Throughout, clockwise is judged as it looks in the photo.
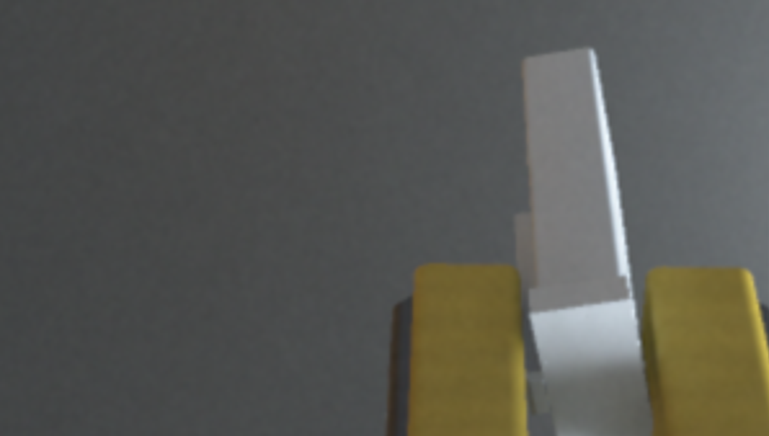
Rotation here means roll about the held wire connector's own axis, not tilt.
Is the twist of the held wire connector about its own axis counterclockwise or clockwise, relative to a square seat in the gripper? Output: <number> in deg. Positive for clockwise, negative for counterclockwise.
-11.6

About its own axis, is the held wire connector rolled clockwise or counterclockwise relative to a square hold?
Counterclockwise
